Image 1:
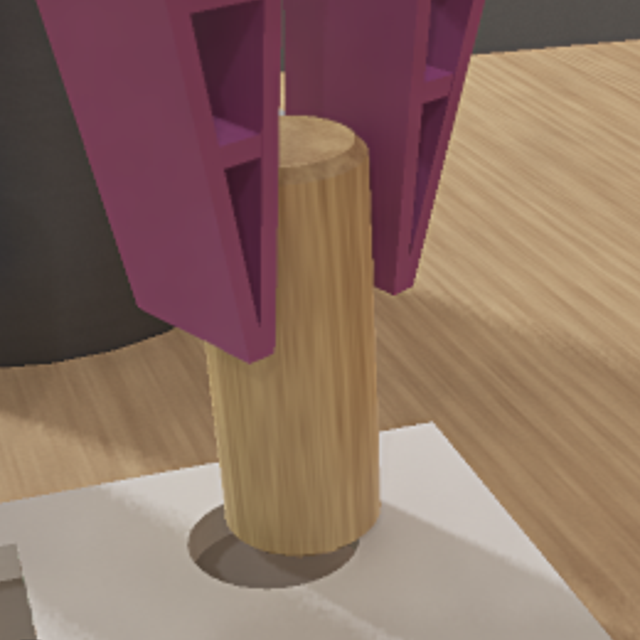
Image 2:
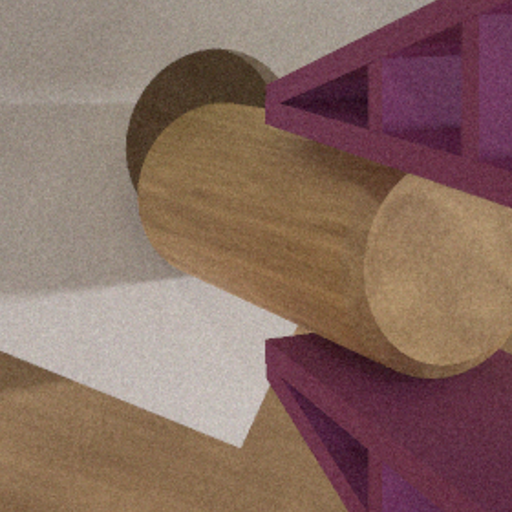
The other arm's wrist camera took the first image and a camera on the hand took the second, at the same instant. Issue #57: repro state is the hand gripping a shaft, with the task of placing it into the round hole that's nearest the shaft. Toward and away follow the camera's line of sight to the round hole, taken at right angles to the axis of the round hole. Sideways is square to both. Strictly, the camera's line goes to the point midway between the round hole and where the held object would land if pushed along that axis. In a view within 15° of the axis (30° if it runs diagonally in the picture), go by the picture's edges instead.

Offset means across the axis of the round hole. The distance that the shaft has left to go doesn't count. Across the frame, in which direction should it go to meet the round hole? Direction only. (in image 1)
left
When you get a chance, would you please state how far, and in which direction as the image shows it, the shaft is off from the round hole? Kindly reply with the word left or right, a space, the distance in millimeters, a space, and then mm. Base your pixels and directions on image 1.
right 3.9 mm
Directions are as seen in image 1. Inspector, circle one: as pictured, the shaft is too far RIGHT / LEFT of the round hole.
Right
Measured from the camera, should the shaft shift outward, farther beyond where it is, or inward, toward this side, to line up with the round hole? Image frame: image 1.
Inward
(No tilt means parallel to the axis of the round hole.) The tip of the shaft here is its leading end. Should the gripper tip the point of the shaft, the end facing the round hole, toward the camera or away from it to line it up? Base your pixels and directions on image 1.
Toward the camera
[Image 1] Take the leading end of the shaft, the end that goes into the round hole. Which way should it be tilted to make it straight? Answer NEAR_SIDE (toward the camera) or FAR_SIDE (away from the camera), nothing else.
NEAR_SIDE
